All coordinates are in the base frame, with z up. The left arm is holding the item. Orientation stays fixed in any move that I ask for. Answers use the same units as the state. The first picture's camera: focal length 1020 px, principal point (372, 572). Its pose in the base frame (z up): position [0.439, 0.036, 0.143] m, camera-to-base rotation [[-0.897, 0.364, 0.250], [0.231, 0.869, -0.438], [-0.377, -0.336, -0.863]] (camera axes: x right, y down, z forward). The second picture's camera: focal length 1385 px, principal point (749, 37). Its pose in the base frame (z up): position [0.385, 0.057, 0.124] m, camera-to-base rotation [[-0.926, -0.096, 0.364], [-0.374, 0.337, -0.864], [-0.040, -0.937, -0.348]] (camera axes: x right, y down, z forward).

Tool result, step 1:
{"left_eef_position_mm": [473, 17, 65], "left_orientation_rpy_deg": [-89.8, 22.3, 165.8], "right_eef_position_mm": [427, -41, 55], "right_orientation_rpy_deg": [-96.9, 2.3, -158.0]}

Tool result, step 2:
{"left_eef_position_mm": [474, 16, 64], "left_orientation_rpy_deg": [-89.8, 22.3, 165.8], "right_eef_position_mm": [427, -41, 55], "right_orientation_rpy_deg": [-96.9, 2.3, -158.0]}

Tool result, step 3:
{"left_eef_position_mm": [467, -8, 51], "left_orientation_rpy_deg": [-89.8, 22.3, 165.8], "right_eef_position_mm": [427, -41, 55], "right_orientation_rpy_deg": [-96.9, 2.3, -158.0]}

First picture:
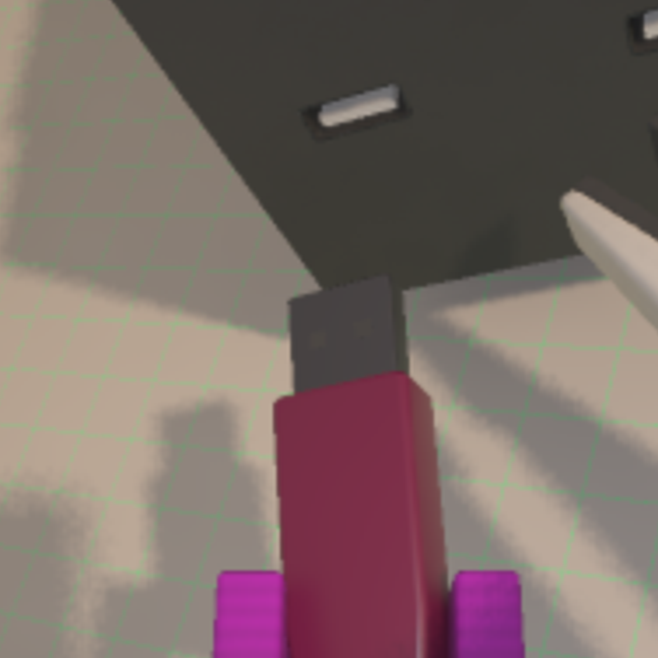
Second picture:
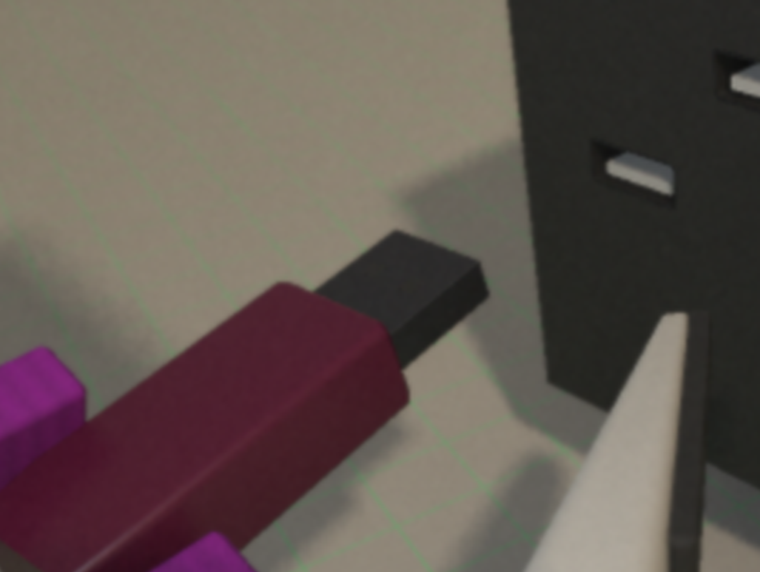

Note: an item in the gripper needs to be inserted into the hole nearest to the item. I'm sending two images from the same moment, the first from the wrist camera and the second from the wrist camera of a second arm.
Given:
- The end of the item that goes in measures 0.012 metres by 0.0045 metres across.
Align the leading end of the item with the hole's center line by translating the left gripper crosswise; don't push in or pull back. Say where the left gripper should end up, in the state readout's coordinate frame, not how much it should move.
[468, -8, 49]
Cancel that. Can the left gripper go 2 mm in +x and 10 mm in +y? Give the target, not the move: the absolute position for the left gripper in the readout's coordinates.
[469, 2, 51]
